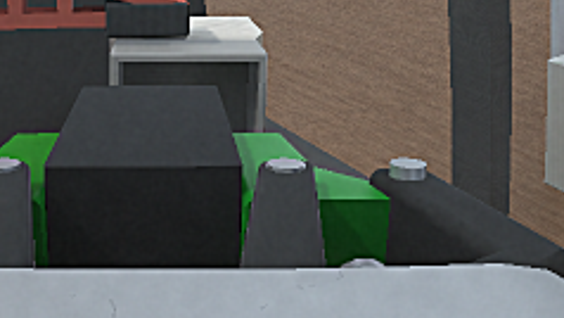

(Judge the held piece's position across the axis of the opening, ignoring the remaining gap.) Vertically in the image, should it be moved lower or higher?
Higher
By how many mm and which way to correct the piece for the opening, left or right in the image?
7.1 mm right
